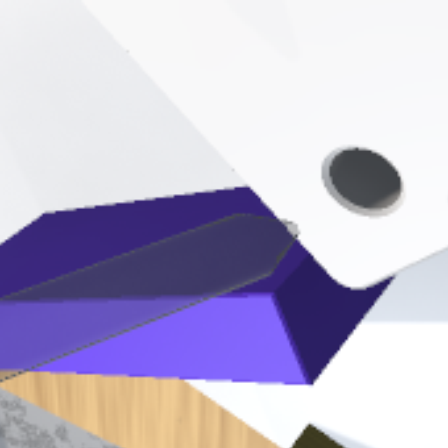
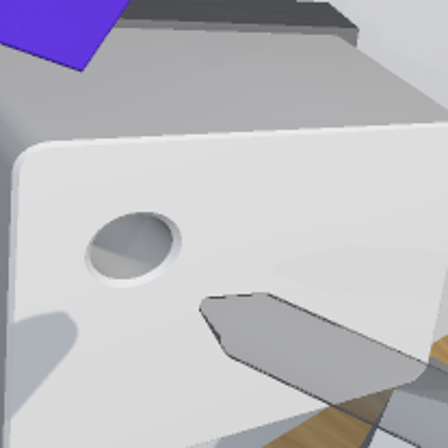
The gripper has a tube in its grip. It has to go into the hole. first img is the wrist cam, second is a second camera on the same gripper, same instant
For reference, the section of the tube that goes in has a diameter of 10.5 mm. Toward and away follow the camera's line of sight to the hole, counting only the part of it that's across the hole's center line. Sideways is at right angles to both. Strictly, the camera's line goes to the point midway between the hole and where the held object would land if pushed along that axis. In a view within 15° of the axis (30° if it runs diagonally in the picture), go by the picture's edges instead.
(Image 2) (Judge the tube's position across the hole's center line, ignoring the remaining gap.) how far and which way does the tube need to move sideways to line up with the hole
2.2 mm left
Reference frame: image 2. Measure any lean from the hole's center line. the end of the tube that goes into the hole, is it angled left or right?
left
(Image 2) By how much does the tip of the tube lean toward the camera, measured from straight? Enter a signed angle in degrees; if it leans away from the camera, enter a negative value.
4°
